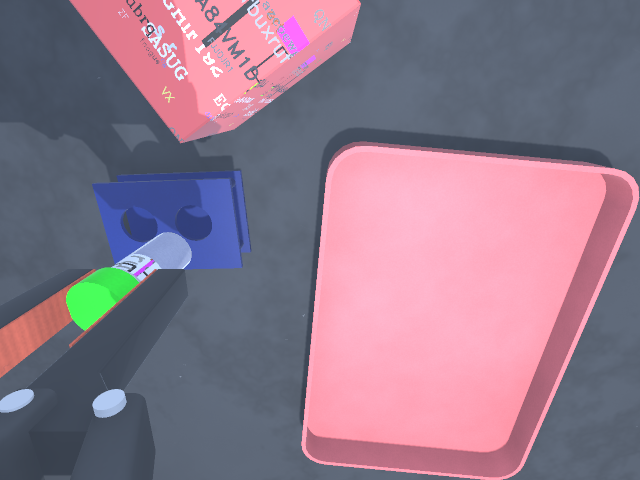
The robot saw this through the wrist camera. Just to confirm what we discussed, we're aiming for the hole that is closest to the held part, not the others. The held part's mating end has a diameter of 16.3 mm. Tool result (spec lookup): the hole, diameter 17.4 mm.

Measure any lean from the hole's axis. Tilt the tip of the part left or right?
Left
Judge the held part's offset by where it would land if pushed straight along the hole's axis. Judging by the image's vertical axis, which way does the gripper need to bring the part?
Up
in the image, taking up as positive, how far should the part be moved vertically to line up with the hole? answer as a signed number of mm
+3.6 mm
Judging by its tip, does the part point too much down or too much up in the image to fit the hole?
up
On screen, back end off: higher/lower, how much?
Lower, 2°
